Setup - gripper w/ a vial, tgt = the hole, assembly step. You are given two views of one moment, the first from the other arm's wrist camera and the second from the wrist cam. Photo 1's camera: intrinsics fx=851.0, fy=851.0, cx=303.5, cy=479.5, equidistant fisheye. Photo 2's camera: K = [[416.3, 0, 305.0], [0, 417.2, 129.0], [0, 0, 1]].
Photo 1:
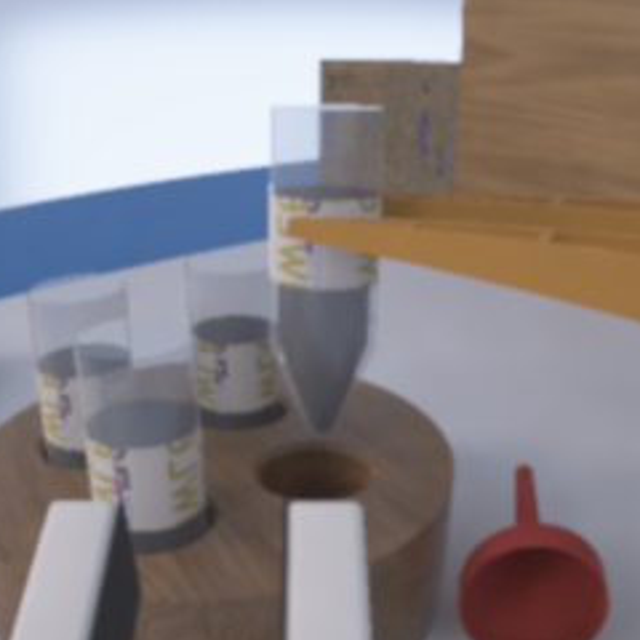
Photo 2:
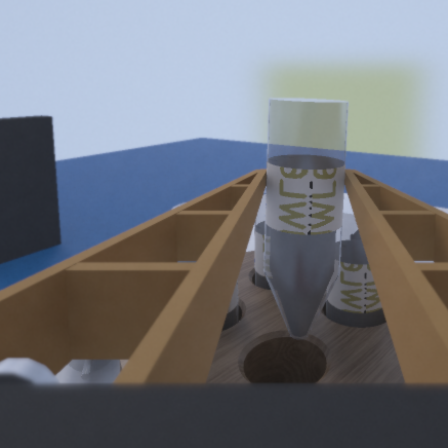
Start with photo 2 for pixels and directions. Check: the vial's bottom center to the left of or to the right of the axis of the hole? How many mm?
5.3 mm right
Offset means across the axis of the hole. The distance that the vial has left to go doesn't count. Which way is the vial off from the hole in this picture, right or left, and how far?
Right, 5.3 mm
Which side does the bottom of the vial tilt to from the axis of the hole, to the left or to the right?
Left
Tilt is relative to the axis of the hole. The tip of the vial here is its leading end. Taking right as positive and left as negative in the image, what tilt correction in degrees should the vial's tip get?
2°
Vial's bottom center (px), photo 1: (321, 430)
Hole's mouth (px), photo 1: (314, 469)
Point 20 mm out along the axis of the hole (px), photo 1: (315, 404)
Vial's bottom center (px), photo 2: (299, 334)
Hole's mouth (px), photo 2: (285, 357)
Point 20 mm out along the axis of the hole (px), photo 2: (284, 308)
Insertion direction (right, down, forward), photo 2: [0.00, 0.99, 0.11]
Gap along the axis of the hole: 9.7 mm
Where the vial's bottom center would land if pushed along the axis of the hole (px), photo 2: (299, 357)
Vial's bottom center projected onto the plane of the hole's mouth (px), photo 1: (320, 460)
